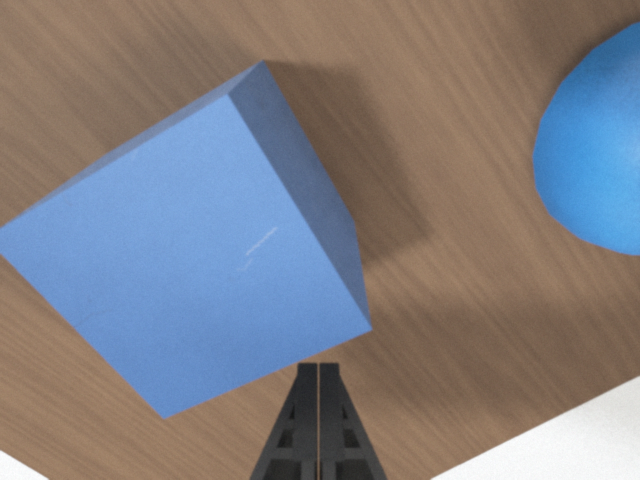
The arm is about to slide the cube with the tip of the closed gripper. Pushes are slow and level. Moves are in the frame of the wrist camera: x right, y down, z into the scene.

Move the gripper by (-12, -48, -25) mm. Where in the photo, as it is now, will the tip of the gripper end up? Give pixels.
(266, 199)

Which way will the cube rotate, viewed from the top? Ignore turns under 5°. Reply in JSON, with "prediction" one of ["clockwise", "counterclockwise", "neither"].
{"prediction": "counterclockwise"}

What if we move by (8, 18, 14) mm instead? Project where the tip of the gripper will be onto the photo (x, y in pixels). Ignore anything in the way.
(342, 418)
